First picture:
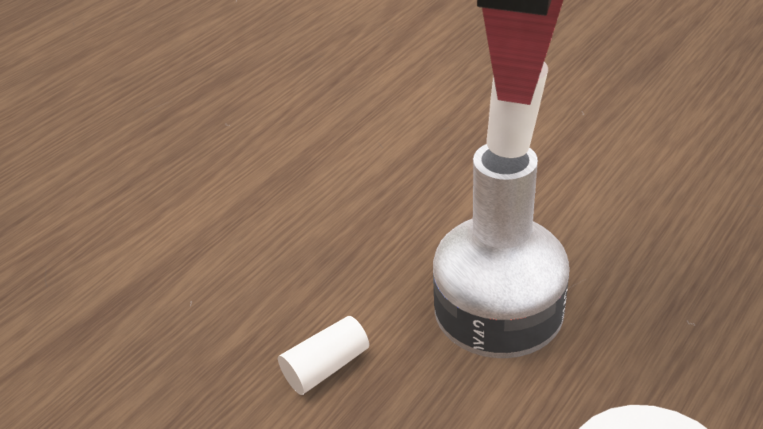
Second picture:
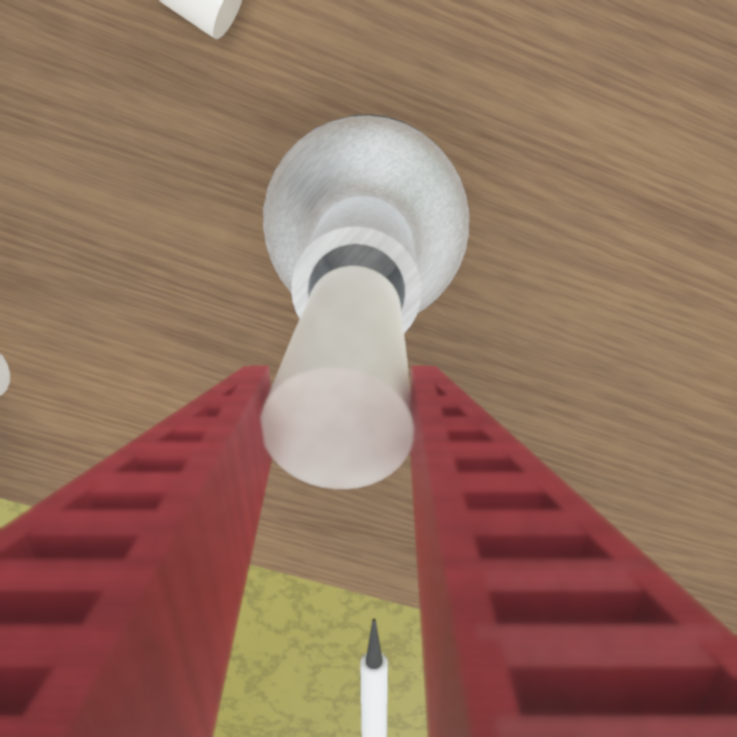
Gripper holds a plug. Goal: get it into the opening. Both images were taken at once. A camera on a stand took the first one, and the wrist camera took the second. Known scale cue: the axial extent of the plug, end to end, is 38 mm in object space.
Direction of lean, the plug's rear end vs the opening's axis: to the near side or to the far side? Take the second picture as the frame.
Far side
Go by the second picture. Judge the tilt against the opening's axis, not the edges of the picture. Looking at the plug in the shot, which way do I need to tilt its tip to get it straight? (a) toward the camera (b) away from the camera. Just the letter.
b
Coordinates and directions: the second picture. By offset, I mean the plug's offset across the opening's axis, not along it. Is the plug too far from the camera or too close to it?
Too far from the camera, by 0.8 mm.
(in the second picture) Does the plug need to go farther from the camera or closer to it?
Closer to the camera, by 0.8 mm.
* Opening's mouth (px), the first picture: (505, 159)
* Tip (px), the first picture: (507, 144)
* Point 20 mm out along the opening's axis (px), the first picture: (507, 120)
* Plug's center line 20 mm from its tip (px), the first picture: (514, 105)
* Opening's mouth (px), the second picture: (356, 292)
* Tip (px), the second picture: (354, 309)
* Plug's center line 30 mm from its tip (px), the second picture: (342, 397)
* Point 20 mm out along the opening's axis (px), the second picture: (351, 328)
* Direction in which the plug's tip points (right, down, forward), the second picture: [0.02, -0.53, 0.85]
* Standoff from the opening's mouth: 0.0081 m
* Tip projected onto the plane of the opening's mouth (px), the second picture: (356, 296)
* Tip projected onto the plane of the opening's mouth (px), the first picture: (507, 159)
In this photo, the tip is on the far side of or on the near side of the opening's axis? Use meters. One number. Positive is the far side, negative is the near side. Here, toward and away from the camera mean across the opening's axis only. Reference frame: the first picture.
-0.0001
